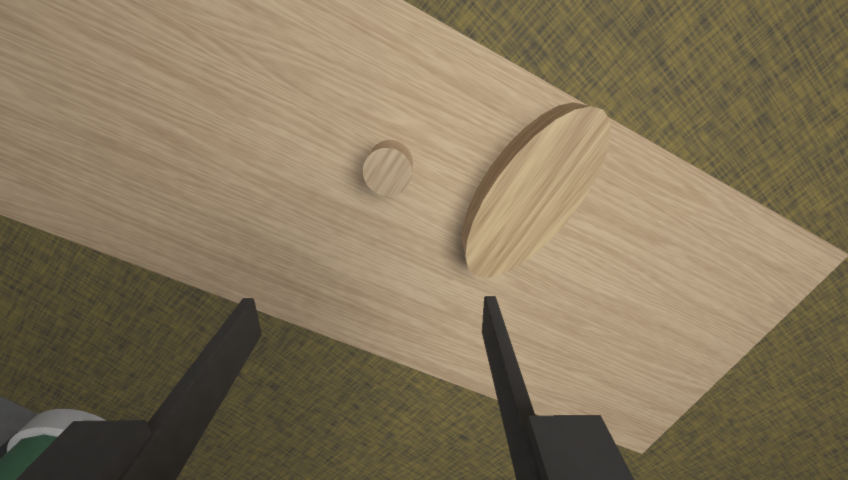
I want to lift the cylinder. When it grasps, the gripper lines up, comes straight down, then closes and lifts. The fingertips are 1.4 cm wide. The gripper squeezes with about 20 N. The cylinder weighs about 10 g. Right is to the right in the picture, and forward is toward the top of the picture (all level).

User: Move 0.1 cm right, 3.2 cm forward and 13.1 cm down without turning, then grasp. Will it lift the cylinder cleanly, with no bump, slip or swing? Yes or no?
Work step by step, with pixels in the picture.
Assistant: Open fingertips: (335, 140) and (453, 140)
Their height above the table: 1.5 cm
Way in: clear.
The fingers overlap it by 1.2 cm from their tips.
They only catch its edge, so the first finger pushes it aside.
Answer: No

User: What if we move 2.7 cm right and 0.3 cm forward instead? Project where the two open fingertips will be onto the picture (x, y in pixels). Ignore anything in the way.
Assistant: (344, 305) and (569, 303)

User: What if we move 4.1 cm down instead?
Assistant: (297, 257) and (467, 255)

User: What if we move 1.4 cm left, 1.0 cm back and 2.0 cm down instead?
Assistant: (246, 306) and (434, 304)

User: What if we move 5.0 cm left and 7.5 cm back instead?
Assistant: (164, 476) and (343, 474)

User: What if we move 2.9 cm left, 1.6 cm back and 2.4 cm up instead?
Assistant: (129, 417) and (386, 414)

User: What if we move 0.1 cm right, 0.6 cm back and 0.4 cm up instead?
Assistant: (261, 338) and (487, 336)

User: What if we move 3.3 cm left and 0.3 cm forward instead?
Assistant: (150, 307) and (377, 305)
